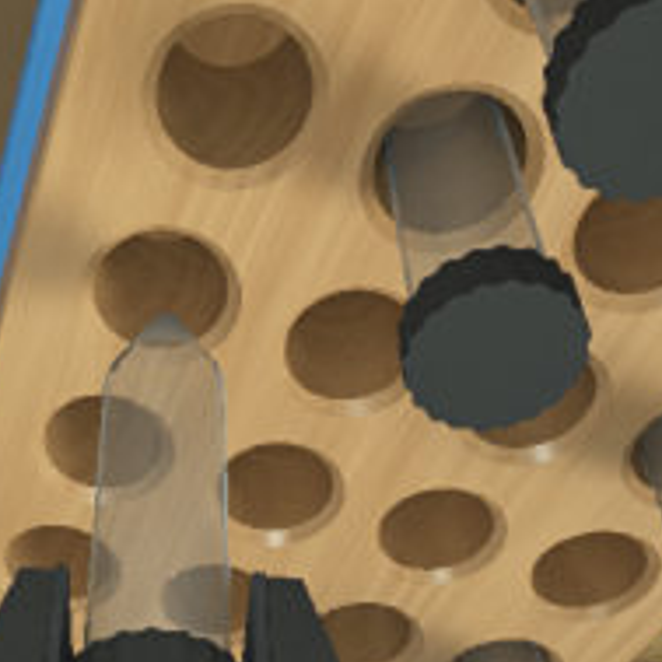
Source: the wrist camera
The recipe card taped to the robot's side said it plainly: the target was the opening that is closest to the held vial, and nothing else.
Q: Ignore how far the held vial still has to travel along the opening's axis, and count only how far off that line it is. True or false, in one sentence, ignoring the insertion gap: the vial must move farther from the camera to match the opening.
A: True, it must move farther from the camera.
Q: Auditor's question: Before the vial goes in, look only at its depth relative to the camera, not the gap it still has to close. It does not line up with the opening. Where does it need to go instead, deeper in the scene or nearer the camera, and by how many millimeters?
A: Deeper in the scene, 1.2 mm
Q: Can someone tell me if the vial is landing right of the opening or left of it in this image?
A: It's landing right of it.
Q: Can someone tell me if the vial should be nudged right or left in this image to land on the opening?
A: It should be nudged left.
